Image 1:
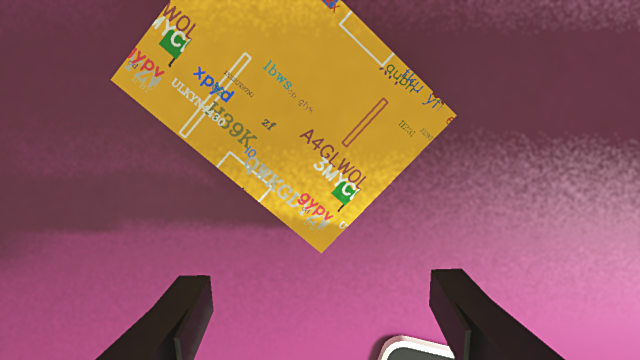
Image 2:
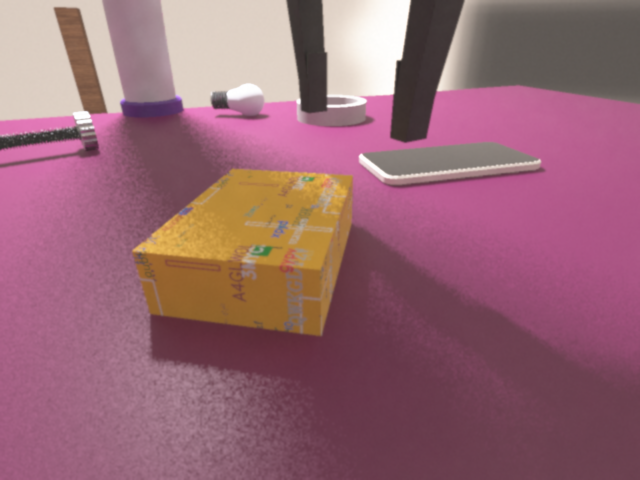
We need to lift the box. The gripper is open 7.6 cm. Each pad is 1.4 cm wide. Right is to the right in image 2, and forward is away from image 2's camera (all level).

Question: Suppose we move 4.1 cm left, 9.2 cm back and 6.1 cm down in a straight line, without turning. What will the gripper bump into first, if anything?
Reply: The box
